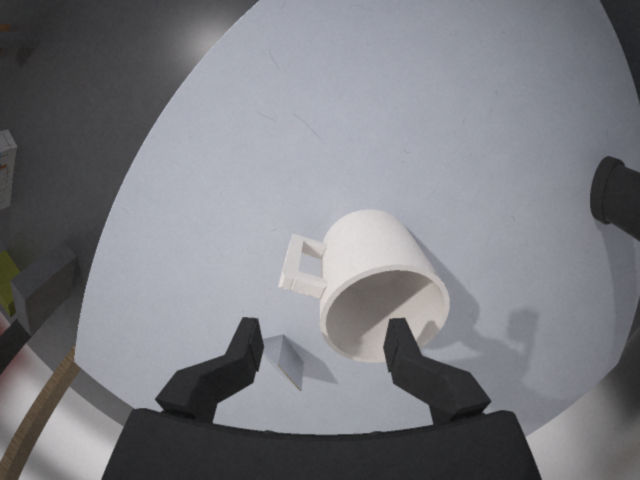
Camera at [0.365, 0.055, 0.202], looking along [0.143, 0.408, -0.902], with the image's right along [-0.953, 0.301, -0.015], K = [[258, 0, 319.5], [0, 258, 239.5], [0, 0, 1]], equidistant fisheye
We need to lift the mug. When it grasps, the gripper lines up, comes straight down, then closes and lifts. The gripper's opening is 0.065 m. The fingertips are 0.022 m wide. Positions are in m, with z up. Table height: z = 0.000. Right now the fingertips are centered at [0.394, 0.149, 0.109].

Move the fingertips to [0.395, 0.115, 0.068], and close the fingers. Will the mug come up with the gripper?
No.

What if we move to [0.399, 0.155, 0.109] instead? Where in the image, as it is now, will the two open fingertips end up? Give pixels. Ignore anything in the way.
[258, 341] and [378, 342]

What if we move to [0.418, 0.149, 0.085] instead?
[235, 310] and [339, 313]

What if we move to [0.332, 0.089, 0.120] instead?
[351, 194] and [510, 202]

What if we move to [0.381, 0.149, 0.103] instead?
[286, 321] and [408, 319]
